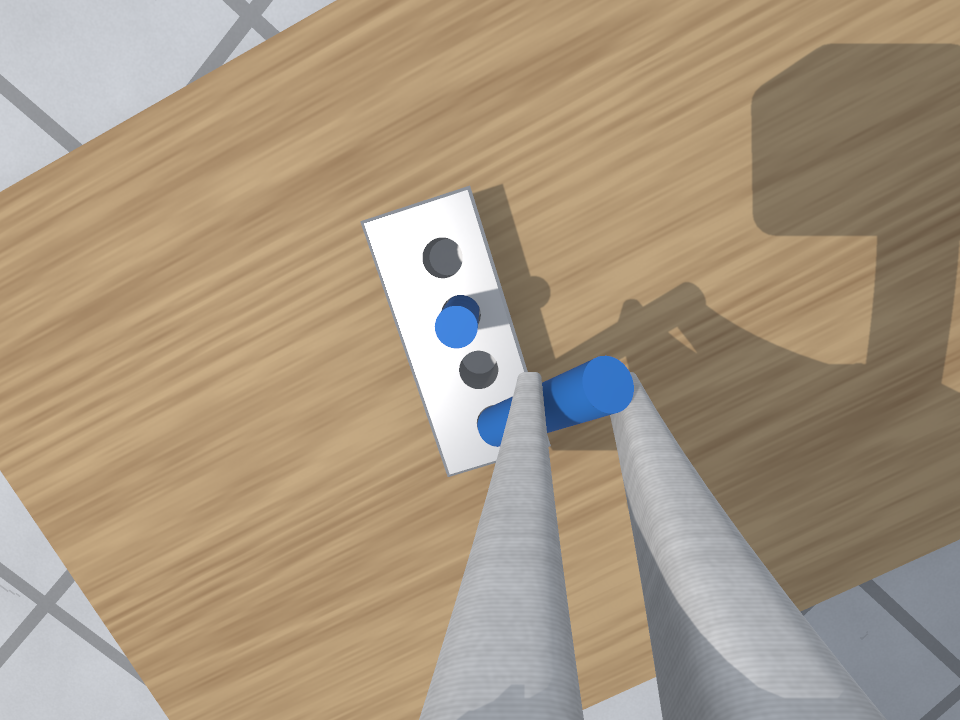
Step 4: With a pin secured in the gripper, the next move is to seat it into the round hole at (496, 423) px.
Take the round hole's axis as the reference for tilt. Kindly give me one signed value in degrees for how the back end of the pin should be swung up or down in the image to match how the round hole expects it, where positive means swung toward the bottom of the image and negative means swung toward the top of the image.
+23°
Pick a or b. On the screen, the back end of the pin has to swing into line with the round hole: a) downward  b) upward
a
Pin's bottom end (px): (496, 426)
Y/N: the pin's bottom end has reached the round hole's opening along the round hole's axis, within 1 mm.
No
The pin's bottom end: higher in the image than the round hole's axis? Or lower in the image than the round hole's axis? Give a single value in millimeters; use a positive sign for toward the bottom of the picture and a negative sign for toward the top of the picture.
-5.5
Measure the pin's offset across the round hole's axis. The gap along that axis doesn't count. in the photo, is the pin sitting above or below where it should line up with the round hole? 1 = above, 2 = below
1
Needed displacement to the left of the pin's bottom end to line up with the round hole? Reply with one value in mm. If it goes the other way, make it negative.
-0.2
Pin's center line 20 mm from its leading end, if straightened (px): (499, 458)
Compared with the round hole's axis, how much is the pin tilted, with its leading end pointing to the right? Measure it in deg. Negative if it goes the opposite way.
-21
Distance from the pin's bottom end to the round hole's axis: 5.5 mm
